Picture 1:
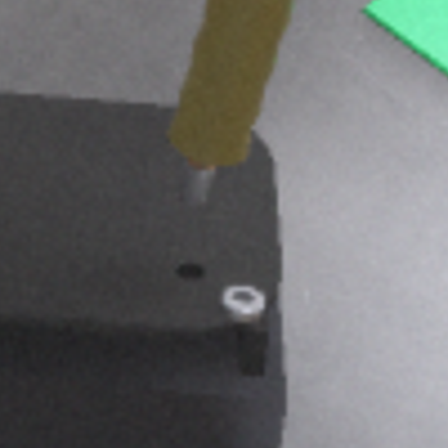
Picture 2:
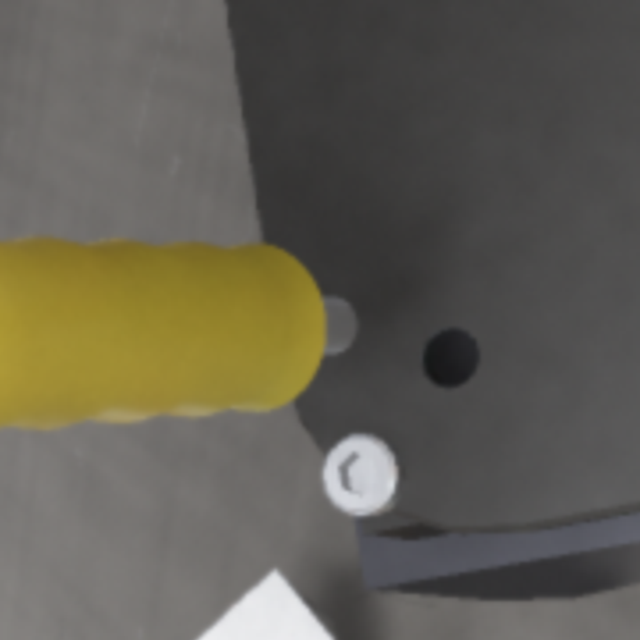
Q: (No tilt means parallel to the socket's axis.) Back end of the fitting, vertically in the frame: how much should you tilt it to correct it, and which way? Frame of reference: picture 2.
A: 10°, up

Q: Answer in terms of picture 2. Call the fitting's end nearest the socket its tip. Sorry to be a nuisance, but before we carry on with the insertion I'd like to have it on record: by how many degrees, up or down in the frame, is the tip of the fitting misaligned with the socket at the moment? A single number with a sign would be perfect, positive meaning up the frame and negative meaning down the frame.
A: +10°

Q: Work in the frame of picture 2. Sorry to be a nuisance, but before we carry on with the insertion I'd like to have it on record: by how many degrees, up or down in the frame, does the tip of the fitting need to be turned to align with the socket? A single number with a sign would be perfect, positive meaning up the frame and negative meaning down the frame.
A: -10°

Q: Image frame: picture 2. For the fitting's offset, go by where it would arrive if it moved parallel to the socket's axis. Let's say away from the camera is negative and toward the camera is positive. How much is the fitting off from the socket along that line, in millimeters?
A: -1.9 mm

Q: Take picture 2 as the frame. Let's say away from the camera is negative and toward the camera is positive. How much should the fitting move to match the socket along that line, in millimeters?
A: +1.9 mm

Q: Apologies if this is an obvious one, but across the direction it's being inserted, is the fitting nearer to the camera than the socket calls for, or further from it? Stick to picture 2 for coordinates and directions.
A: further
